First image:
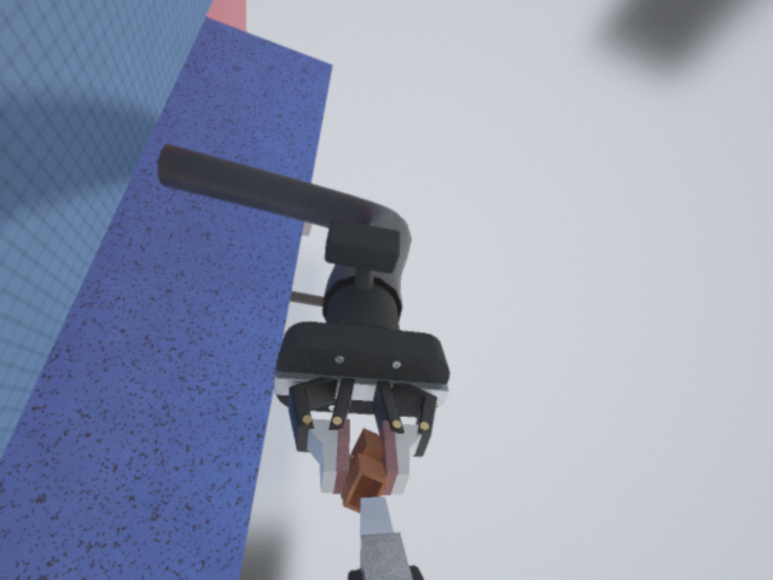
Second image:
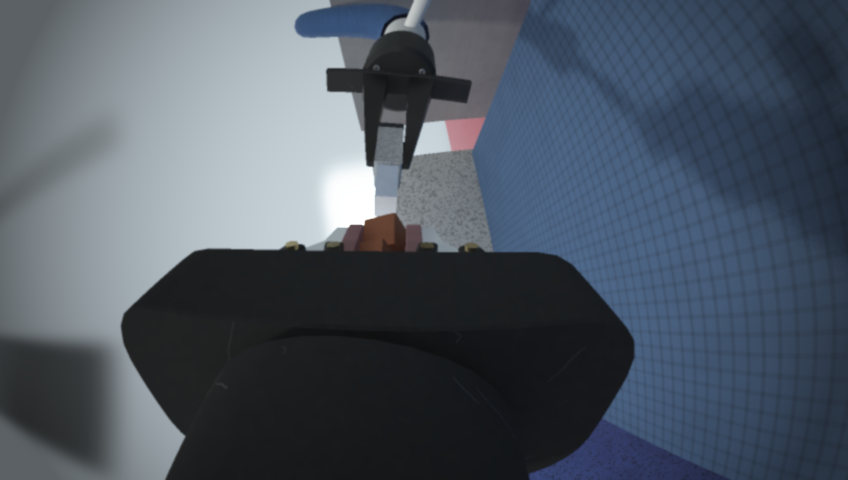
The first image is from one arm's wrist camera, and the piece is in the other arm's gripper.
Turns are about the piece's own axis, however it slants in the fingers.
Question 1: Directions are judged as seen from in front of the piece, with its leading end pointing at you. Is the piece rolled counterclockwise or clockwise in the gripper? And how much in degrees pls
clockwise, 21 degrees
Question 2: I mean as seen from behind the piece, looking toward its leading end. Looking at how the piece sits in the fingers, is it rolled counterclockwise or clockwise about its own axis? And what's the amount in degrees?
counterclockwise, 21 degrees
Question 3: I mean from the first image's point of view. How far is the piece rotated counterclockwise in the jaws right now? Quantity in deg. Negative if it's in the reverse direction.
-21
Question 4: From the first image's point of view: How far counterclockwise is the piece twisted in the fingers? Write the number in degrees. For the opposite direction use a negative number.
-21
